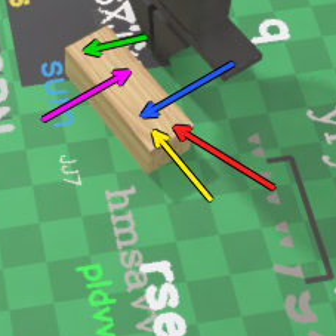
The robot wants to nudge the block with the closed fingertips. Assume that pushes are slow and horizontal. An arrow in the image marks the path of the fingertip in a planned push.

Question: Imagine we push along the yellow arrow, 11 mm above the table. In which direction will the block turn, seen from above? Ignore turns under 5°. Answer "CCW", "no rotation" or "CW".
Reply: no rotation
